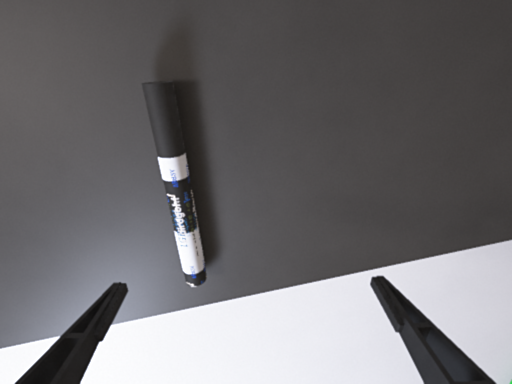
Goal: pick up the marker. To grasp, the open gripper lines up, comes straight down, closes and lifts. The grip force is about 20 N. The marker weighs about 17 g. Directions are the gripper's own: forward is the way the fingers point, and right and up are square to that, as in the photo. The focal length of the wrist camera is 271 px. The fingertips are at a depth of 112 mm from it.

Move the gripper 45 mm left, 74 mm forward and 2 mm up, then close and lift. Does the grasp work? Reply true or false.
true

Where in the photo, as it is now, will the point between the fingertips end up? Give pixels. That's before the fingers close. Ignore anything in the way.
(179, 196)

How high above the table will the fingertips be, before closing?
8 mm

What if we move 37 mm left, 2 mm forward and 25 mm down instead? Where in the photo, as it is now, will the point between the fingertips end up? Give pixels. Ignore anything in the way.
(169, 323)

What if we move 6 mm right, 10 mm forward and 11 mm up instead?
(264, 246)
